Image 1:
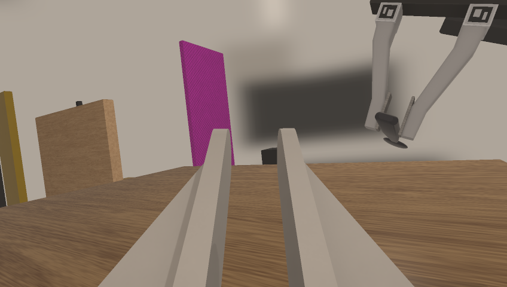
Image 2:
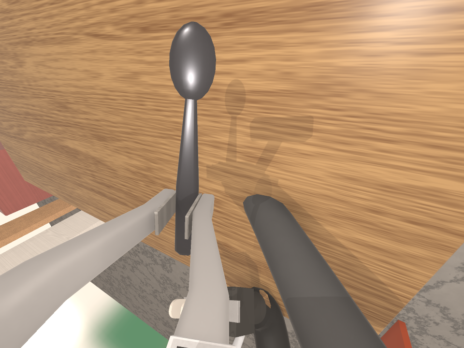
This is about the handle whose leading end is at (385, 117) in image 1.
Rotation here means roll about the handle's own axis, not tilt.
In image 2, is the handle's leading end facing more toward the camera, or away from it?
Away
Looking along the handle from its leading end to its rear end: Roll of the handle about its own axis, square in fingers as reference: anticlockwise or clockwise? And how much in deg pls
Clockwise, 5°
